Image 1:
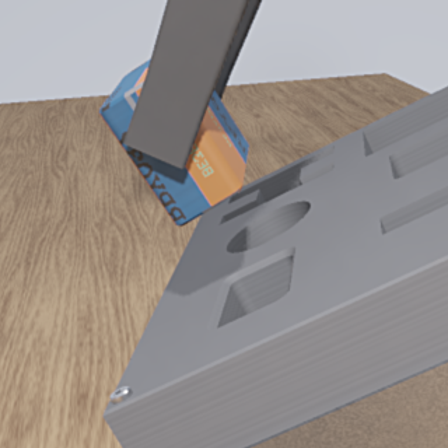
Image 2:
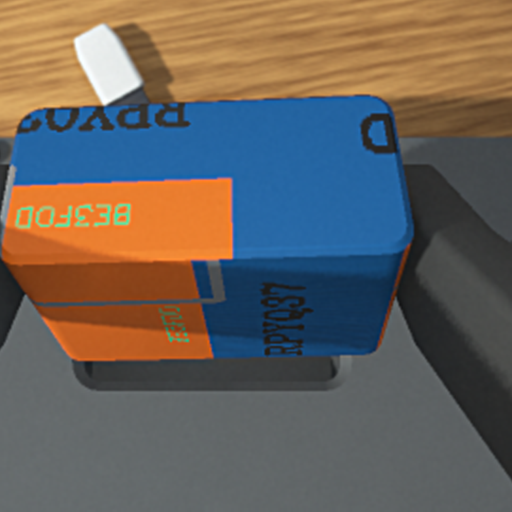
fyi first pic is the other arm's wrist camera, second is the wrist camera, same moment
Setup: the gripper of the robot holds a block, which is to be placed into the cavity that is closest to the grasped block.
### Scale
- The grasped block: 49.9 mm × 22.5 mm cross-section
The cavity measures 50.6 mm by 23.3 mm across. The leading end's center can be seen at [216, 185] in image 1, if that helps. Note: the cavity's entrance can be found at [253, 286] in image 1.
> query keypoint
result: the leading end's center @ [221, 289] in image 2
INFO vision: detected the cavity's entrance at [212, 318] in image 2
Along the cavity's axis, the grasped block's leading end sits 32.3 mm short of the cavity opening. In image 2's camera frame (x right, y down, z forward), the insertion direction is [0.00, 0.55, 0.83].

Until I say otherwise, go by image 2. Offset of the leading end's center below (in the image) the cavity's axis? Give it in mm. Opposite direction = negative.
3.9
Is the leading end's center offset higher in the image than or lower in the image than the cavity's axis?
lower
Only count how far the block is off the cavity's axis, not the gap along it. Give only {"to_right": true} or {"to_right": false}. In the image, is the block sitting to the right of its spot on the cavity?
{"to_right": true}
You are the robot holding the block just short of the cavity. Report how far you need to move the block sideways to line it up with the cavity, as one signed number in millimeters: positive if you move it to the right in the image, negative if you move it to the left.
-1.4 mm
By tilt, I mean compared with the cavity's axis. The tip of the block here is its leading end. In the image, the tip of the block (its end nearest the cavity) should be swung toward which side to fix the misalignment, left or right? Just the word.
left
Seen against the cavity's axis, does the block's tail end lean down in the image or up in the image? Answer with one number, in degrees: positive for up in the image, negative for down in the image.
5
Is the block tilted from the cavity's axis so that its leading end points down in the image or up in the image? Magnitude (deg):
5 deg down
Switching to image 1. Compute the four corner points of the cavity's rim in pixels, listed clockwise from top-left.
[228, 277], [290, 247], [283, 296], [211, 329]
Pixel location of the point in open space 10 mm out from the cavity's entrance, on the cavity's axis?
[238, 257]
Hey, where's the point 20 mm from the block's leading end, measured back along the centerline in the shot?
[178, 127]
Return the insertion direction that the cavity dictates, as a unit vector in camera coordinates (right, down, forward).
[0.44, 0.82, 0.36]
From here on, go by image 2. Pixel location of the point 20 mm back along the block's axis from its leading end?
[212, 235]
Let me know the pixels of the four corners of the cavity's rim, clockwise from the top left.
[90, 261], [332, 261], [343, 379], [80, 379]
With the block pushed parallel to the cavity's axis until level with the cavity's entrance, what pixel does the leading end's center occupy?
[219, 338]
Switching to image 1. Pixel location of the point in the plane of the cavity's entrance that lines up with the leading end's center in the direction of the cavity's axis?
[265, 279]
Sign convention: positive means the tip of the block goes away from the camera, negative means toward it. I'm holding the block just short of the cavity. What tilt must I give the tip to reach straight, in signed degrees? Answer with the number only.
-3
